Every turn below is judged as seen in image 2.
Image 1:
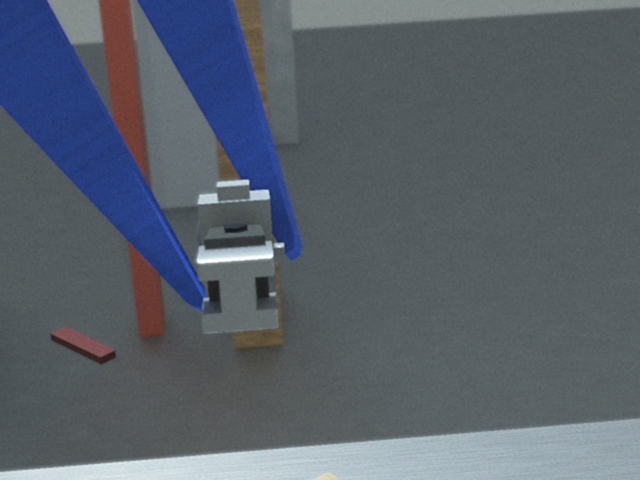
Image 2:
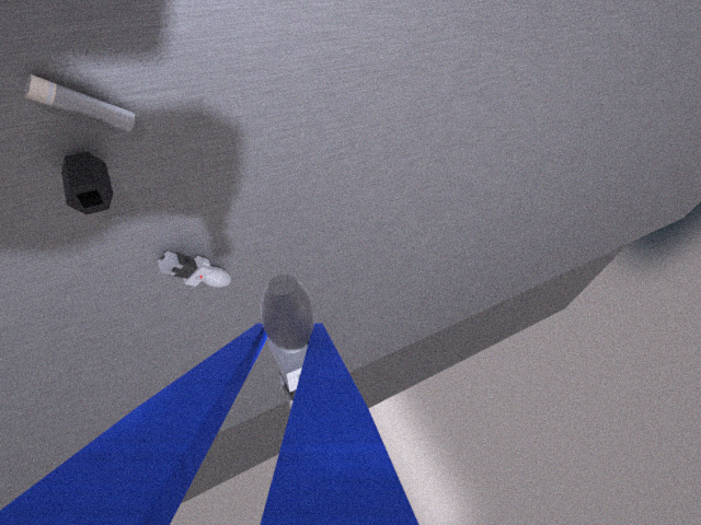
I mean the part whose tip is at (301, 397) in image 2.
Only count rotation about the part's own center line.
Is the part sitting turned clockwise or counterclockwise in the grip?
counterclockwise
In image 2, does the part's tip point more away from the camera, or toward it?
away
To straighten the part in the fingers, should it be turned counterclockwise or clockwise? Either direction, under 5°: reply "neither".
clockwise
